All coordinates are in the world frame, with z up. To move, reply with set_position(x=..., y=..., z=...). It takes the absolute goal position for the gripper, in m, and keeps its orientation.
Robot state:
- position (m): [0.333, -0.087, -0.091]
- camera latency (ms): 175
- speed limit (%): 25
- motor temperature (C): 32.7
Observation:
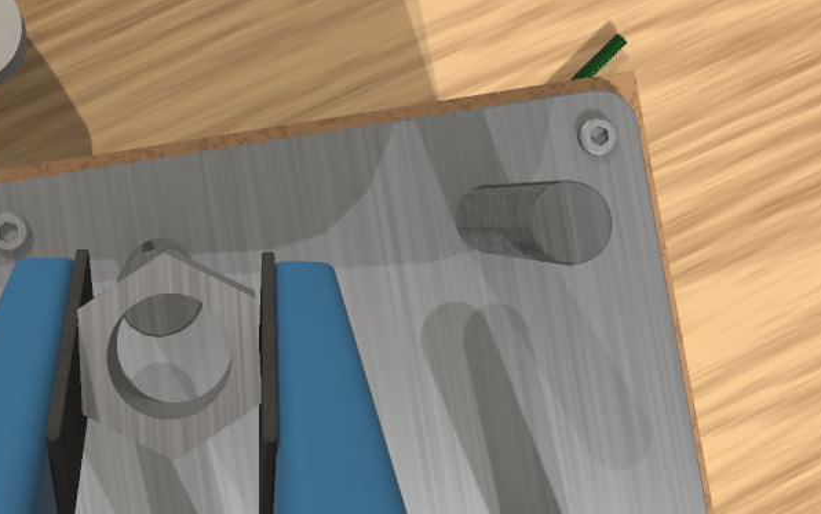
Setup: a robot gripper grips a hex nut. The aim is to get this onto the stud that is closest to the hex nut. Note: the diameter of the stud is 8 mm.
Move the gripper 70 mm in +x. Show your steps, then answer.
Now at [0.333, -0.087, -0.091]
Move by [0.070, 0.000, 0.000]
x: 0.333 + 0.070 = 0.403
y: -0.087 + 0.000 = -0.087
z: -0.091 + 0.000 = -0.091
Final answer: set_position(x=0.403, y=-0.087, z=-0.091)
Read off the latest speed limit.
25%
